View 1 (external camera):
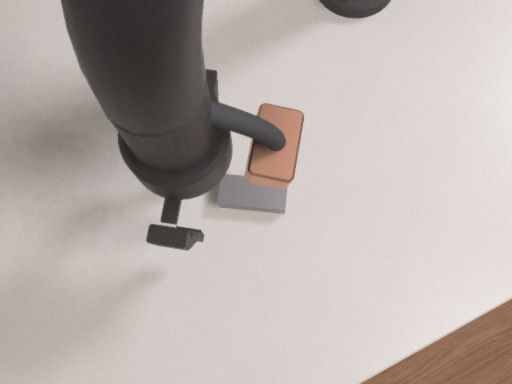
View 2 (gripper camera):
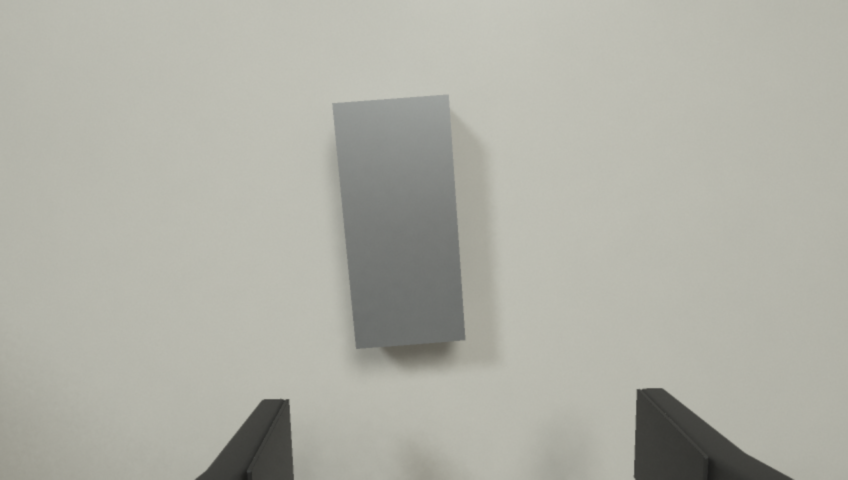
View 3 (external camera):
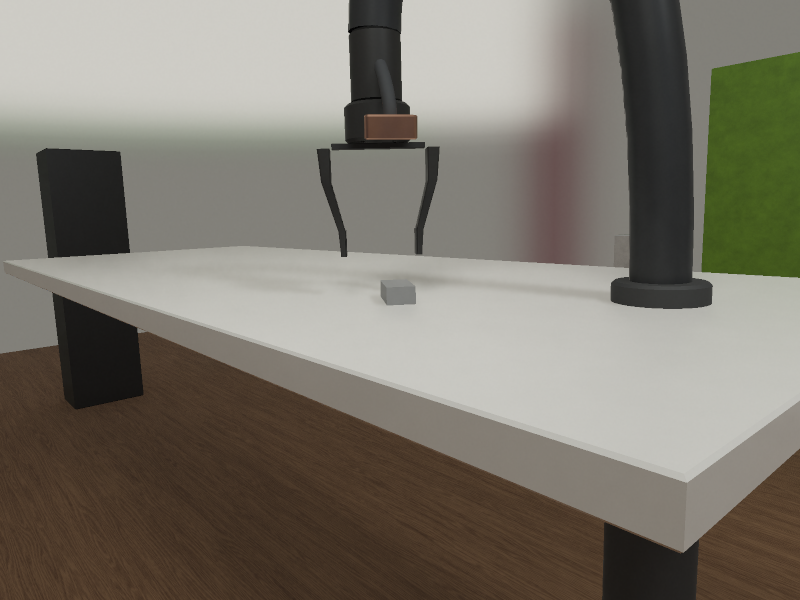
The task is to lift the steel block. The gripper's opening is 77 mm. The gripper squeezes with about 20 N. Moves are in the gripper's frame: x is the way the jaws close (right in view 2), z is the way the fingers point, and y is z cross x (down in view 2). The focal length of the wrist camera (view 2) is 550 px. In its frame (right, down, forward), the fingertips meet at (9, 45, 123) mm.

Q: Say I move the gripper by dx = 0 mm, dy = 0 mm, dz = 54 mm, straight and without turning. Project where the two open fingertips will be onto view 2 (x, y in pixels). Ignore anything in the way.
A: (328, 358) and (568, 352)

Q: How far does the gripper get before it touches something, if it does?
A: About 45 mm
